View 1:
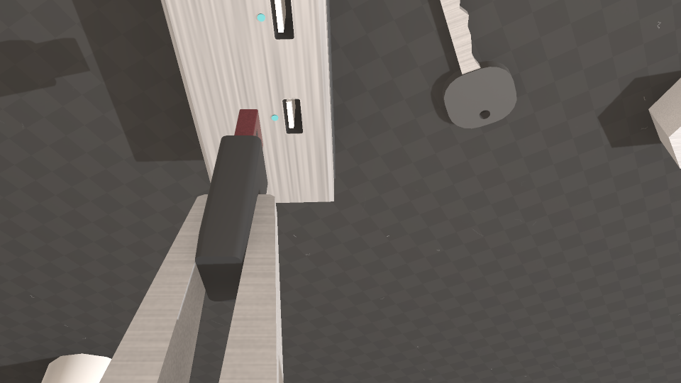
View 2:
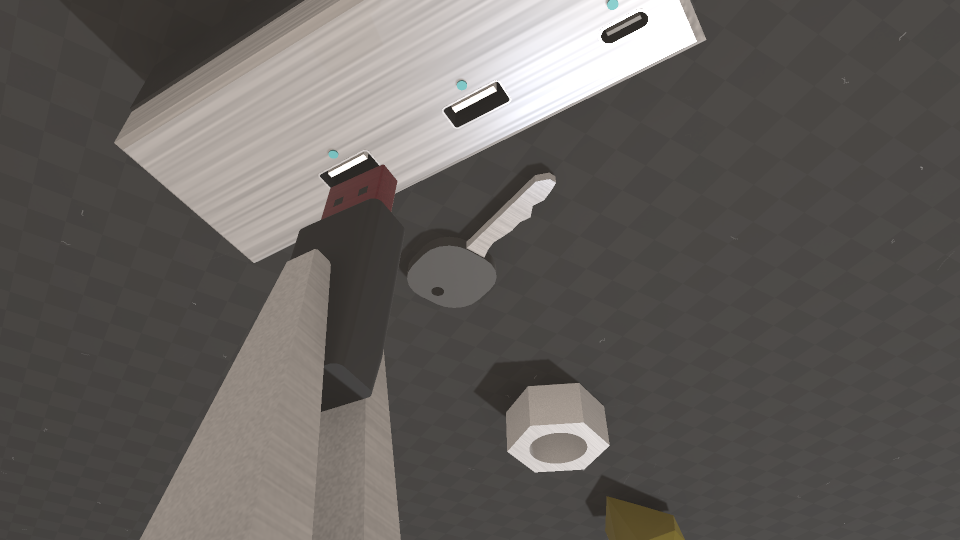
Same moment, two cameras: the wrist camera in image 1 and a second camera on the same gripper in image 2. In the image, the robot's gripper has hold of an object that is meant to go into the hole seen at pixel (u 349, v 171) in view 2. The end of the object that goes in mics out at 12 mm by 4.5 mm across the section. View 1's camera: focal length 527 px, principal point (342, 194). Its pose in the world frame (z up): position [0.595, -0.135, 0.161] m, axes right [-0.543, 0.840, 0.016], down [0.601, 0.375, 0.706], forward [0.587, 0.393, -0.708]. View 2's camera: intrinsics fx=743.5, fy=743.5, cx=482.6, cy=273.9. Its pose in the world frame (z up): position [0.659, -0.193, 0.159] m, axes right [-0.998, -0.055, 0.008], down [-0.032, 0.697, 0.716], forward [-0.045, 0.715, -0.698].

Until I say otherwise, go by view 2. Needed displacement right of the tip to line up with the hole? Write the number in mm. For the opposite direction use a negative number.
-3.1
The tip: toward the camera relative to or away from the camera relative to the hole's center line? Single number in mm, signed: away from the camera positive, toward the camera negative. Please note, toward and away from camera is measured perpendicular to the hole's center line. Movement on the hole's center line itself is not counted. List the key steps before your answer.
View 2: tip at (363, 184), hole at (349, 171)
View 1: tip at (251, 127), hole at (292, 116)
Let g be the gap along the axis, d the offset away from view 2's camera, and s the offset to the right in view 2
s ≈ 3.1 mm
In view 2 it looks 1.8 mm out along the axis: 0.63 g + 0.78 d - 0.01 s = 1.8
In view 1 it looks -10.0 mm across the axis (right is positive): 0.8 d + 0.6 s = -10.0
Solving: g = 21.3 mm, d = -14.8 mm
So: -14.8
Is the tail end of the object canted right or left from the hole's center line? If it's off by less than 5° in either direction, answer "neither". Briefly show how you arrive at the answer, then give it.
Tip at (363, 184)
30 mm back along its center line: (331, 310)
If it were straight, that would be at (343, 309)
The difference has a component of 11.0 px left
At about 6.73 px/mm, that's 11.0 / 6.73 = 1.6 mm
Its tail end leans asin(1.6 / 30) = 3° that way, so its tip points right
So: neither
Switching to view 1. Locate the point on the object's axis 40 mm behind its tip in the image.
(227, 258)
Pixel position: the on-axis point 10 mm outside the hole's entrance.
(291, 138)
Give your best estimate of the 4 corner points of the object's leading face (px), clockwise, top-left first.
(239, 108), (257, 108), (263, 145), (246, 145)
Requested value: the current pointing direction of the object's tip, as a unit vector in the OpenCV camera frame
[0.01, -0.74, 0.67]
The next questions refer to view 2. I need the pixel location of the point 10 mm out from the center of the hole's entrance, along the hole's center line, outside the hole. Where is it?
(343, 201)
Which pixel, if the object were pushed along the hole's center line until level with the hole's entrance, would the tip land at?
(374, 116)
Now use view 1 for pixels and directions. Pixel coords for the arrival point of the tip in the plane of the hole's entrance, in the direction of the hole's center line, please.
(259, 80)
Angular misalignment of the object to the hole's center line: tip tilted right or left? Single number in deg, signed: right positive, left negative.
1
